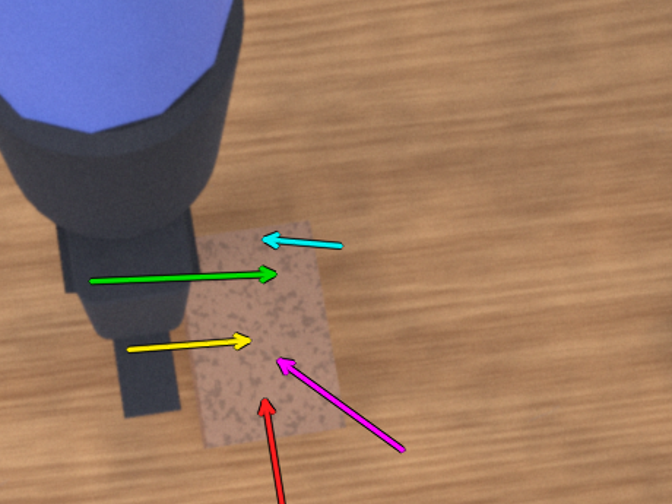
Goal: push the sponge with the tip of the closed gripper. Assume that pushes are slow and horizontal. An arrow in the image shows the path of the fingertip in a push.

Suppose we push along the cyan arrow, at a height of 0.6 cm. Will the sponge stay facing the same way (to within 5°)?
No
